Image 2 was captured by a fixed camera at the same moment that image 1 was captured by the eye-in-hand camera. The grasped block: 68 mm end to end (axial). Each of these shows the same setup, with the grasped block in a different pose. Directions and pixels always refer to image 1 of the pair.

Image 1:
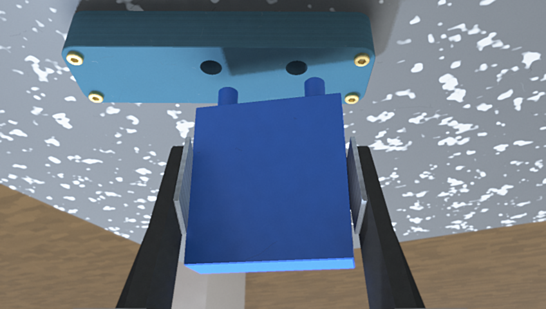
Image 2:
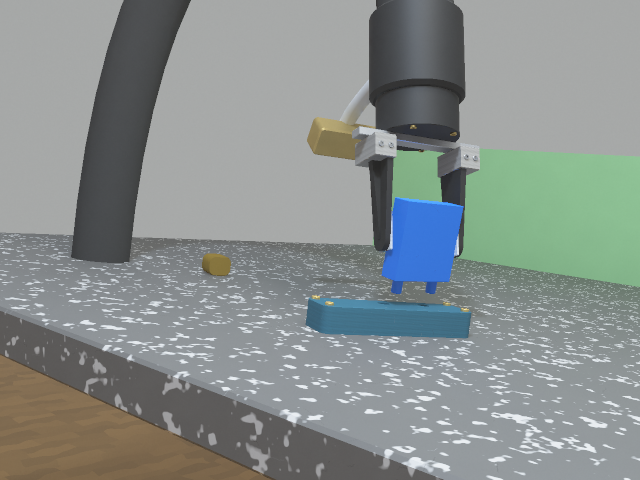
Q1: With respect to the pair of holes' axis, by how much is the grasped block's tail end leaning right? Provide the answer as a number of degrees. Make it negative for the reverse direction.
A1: 0.5
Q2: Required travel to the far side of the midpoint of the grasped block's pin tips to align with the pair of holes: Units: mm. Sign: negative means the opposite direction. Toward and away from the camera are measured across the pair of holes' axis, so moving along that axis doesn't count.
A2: -0.2
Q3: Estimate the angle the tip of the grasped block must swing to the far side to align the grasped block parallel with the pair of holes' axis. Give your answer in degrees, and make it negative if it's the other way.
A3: 5.8
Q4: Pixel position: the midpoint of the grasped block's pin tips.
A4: (270, 86)

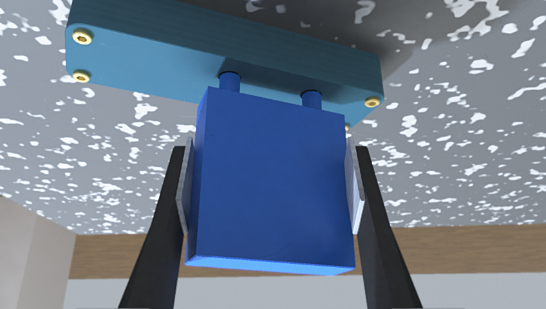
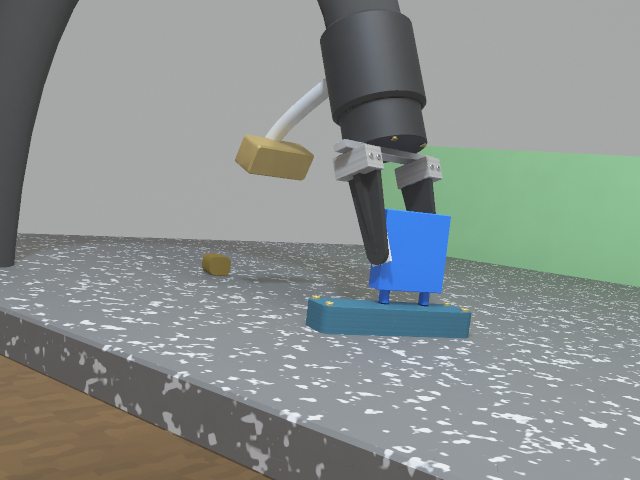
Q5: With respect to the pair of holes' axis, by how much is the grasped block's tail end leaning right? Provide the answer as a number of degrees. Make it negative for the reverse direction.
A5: -0.1
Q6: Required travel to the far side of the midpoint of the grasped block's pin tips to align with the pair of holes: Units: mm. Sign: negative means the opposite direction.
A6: 0.4
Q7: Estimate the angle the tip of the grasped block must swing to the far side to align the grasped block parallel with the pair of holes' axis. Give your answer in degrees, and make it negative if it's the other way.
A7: 0.1
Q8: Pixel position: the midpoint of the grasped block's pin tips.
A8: (272, 86)
